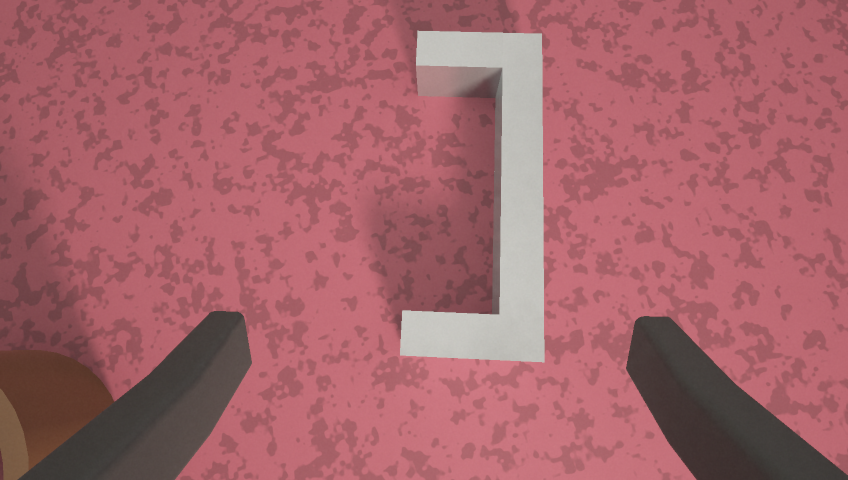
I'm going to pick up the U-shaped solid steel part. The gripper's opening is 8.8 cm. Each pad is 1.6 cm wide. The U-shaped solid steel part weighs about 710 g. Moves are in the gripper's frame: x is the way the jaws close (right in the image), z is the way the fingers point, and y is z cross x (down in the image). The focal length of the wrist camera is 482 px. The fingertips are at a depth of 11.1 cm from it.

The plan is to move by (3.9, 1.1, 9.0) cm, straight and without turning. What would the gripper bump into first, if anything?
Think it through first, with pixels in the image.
Path of the gripper's tip: (437, 343) to (532, 237)
Height above the table: 9.7 cm to 1.7 cm
Nothing is in the way.
Answer: Nothing
